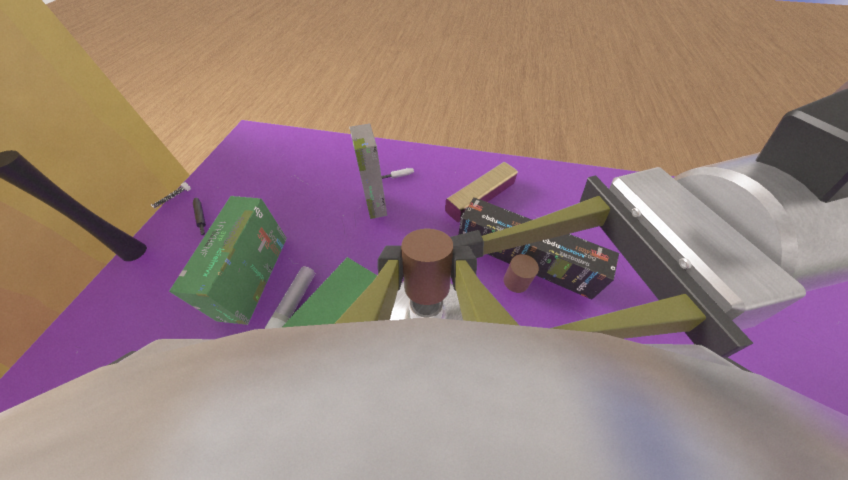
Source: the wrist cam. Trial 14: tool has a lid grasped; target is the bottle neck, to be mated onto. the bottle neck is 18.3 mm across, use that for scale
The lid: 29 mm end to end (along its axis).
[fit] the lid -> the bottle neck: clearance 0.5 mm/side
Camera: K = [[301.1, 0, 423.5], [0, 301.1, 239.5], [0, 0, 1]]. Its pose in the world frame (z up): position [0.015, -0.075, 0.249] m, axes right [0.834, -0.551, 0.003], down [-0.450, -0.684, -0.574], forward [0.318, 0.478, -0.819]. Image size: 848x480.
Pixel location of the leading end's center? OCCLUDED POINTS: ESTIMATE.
[427, 287]

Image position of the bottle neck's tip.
[426, 301]

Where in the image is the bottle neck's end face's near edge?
[426, 318]

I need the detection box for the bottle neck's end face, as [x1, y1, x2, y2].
[409, 285, 443, 318]

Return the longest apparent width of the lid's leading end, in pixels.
45 px

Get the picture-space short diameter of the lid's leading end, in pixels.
34 px

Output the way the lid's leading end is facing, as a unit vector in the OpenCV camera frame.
[0.00, 0.78, 0.63]

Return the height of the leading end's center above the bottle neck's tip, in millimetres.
10 mm

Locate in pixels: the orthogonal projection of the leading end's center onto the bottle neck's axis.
[426, 293]

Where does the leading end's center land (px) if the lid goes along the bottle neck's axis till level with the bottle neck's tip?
[426, 295]

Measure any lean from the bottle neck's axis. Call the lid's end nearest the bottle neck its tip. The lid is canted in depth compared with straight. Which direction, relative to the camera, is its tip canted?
Toward the camera

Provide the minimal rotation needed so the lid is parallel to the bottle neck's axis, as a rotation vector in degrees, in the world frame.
[13, -8, 0]

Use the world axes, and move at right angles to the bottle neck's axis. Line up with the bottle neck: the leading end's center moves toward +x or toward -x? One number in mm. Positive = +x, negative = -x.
-2

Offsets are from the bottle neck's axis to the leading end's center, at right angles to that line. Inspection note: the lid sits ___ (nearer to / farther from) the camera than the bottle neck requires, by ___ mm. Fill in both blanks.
Farther from, 3 mm

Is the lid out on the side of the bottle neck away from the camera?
Yes

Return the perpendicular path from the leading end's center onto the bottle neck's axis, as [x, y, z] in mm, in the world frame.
[-2.1, -2.7, 0.0]
